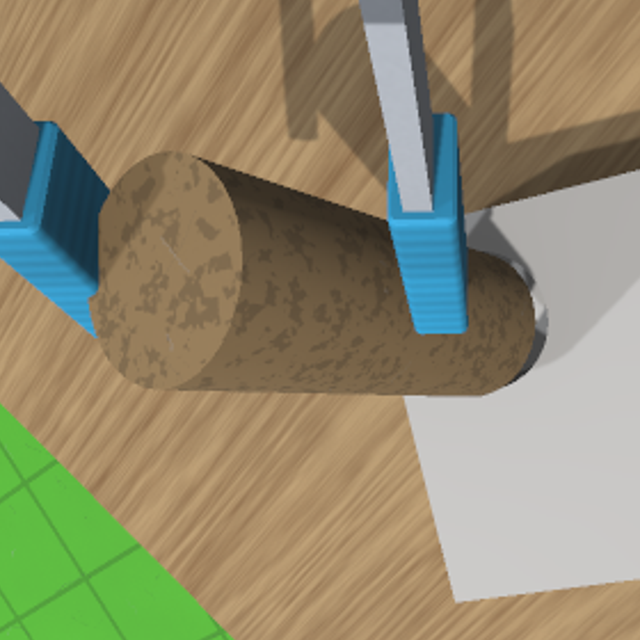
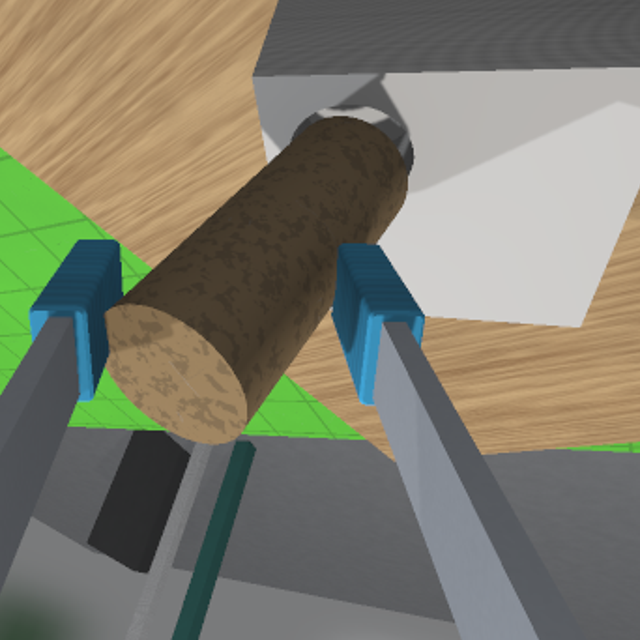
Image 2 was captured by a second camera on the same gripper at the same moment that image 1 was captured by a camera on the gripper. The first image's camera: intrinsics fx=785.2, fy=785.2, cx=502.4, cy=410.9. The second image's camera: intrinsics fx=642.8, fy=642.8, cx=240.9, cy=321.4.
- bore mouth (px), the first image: (479, 322)
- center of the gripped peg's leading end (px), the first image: (471, 325)
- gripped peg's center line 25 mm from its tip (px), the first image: (396, 312)
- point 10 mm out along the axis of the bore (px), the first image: (467, 327)
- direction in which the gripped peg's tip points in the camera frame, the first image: [0.50, 0.00, 0.87]
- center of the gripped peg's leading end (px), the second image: (346, 176)
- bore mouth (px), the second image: (350, 157)
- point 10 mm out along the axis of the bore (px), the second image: (344, 186)
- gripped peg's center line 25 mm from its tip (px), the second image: (299, 230)
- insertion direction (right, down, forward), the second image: [0.22, -0.81, 0.55]
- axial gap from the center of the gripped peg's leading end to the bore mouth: 7 mm
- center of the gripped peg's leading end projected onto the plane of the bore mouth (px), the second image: (350, 157)
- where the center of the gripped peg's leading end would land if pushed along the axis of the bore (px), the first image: (479, 321)
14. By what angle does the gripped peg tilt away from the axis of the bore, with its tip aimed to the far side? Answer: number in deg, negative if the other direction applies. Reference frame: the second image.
+12
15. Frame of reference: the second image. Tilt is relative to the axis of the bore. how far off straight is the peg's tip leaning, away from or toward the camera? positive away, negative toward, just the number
+12°
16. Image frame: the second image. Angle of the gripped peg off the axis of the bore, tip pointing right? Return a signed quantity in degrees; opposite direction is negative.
+18
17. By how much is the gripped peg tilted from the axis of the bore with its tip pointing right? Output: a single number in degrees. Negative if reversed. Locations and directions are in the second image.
+18
